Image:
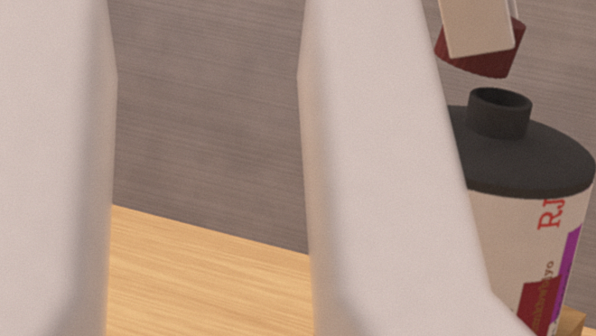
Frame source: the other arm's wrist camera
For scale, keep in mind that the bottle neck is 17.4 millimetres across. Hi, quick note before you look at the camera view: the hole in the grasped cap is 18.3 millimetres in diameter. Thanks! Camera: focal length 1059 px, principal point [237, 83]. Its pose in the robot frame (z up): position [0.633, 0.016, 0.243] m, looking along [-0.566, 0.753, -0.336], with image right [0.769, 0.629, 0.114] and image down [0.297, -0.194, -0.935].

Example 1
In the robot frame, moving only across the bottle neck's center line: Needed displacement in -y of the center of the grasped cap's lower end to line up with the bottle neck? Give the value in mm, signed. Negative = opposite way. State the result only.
5.1
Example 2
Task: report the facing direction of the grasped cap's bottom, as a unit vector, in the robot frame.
[-0.12, -0.11, -0.99]
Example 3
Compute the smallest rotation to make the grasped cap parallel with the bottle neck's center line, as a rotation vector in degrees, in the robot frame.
[6, -7, 0]
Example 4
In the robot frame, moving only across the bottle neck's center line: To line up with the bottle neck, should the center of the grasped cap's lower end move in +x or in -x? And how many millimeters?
+x, 13.4 mm
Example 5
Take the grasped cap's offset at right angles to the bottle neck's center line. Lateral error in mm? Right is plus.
-10.3 mm
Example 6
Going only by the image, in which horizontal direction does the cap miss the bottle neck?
Leftward
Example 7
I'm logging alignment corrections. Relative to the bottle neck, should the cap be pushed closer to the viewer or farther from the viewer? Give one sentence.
It should be pushed closer to the viewer.
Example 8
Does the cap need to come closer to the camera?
Yes.
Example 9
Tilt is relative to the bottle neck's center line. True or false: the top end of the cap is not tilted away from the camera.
False
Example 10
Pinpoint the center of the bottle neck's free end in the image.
[501, 97]
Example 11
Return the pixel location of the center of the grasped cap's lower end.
[470, 63]
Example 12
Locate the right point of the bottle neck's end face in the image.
[533, 103]
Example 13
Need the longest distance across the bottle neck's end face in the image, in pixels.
64 px
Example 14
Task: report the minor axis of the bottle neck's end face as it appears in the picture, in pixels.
19 px
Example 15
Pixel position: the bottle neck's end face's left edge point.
[469, 91]
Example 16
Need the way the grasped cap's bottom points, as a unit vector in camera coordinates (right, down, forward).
[-0.27, 0.91, 0.32]
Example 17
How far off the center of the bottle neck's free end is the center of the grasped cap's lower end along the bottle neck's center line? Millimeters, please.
5.1 mm
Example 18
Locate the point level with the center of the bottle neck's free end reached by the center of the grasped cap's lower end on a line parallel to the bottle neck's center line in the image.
[466, 79]
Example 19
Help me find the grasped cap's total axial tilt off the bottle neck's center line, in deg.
9°
